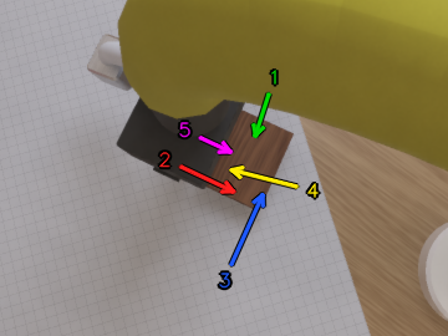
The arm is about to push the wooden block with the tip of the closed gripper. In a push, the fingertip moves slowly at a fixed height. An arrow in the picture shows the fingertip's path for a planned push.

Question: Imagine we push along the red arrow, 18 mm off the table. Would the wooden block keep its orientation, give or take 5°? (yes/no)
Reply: no
